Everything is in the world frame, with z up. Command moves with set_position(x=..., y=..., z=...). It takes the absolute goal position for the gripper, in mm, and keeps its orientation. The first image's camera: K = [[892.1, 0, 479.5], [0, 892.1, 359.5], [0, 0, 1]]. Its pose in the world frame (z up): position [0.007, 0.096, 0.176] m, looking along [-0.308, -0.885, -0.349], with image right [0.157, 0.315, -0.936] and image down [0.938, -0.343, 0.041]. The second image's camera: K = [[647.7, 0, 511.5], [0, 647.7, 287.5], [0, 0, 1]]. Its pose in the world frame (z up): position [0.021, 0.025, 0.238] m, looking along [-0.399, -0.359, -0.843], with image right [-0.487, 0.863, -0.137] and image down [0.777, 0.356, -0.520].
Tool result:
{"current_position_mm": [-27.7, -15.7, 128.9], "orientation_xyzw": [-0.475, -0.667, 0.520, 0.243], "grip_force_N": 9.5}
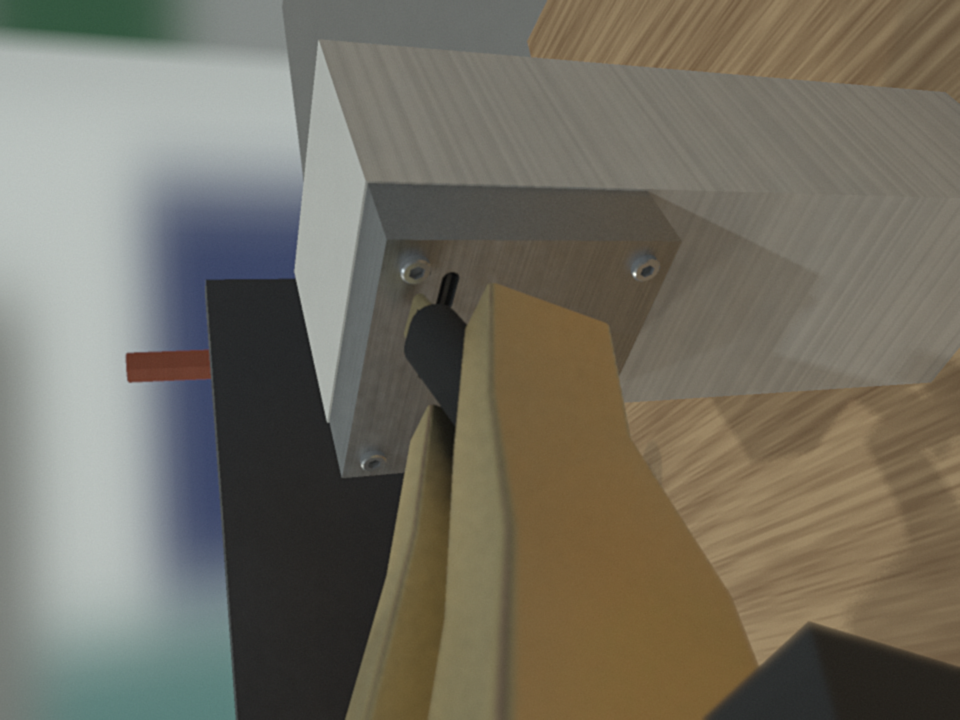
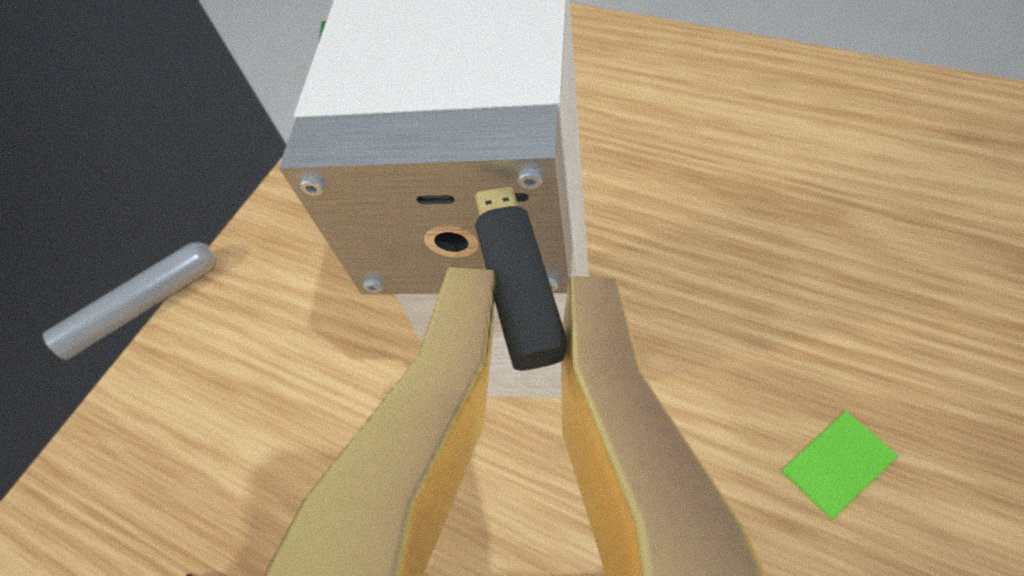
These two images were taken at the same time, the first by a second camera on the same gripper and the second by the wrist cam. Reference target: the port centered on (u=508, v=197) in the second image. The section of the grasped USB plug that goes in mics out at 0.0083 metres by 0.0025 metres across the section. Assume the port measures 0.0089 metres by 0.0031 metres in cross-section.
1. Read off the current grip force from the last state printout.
9.5 N

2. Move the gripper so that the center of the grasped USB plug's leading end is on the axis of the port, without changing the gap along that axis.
set_position(x=-28.6, y=-13.8, z=122.9)
